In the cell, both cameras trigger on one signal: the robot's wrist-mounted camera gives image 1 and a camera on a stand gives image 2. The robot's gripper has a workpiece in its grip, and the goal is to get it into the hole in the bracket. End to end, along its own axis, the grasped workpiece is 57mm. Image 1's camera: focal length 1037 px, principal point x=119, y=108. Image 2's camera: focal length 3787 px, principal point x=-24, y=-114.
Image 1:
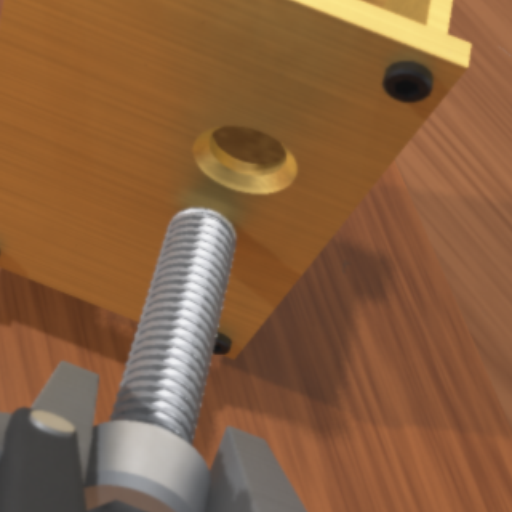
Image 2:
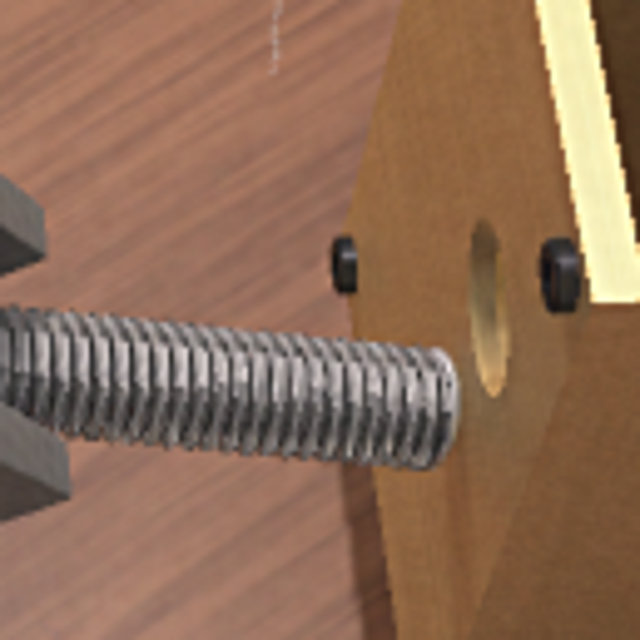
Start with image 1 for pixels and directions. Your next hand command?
Swing the workpiece's tail end 16° to the far side, pivoting on its tip. Move the workpiece 3.0 mm right and 20.8 mm to the near side. Then guide it straight in.
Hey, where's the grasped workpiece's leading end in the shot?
x=202, y=233
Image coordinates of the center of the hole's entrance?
x=244, y=160
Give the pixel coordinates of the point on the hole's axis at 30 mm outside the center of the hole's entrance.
x=194, y=331
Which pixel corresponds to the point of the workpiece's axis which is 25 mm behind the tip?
x=174, y=341
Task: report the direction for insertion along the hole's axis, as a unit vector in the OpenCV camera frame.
[0.30, -0.74, 0.60]
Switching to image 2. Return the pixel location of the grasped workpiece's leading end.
x=435, y=410
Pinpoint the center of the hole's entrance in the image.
x=488, y=306
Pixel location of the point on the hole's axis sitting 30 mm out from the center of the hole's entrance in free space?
x=156, y=321
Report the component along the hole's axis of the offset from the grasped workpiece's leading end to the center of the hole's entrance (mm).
1.7 mm
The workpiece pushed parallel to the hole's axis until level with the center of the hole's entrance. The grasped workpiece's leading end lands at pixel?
x=452, y=409
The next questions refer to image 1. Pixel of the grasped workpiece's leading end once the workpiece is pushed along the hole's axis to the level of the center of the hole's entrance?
x=205, y=225
